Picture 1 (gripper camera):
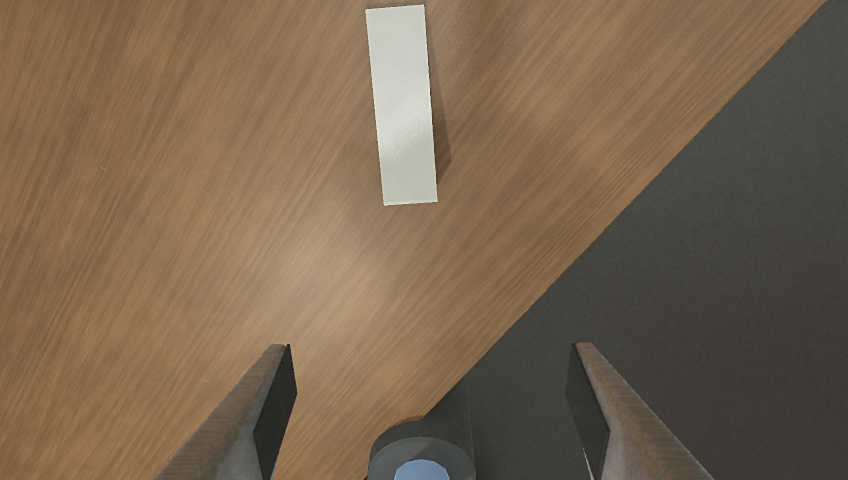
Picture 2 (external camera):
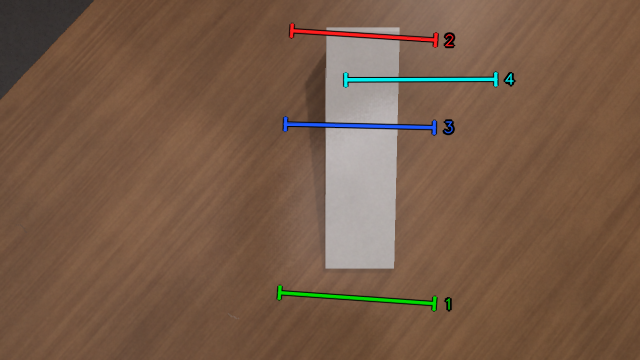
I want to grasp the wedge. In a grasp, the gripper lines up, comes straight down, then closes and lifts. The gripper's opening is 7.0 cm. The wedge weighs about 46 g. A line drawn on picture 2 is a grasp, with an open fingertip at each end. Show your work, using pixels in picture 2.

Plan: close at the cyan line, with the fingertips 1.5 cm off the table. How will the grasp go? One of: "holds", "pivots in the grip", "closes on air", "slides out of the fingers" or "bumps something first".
Open fingertips: [345, 79] and [495, 79]
Way in: a finger hits the wedge at [346, 57].
Answer: bumps something first
